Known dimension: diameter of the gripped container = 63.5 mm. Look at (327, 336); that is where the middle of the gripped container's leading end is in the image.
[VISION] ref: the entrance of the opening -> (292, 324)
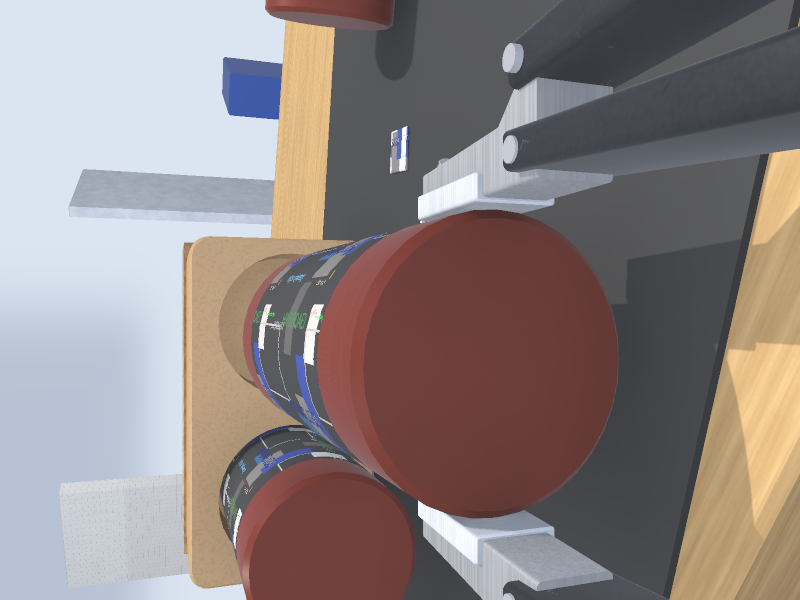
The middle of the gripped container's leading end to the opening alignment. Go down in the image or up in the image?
Up
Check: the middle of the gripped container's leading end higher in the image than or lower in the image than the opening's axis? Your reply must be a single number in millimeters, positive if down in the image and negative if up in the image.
2
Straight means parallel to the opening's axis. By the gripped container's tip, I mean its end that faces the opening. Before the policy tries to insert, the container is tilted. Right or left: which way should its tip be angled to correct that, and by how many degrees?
Right, 4 degrees
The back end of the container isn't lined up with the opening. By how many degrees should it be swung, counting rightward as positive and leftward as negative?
-4°
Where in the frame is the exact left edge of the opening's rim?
(218, 325)
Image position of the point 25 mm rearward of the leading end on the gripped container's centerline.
(348, 340)
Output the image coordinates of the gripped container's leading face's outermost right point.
(400, 335)
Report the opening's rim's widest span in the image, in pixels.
143
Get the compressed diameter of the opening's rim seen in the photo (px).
141
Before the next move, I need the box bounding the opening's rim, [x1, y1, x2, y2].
[219, 254, 360, 395]
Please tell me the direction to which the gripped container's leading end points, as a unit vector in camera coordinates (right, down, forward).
[-0.39, 0.00, 0.92]
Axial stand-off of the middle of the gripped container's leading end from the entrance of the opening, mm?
Can't tell exactly from nearly end-on: about 50 to 84 mm. A side view would settle it.
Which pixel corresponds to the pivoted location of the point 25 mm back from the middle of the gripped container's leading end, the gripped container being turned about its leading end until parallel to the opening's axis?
(343, 340)
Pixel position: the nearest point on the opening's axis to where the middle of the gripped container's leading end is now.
(325, 330)
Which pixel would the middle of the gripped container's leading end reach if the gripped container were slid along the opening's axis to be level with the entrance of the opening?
(293, 329)
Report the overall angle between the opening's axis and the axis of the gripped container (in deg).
4
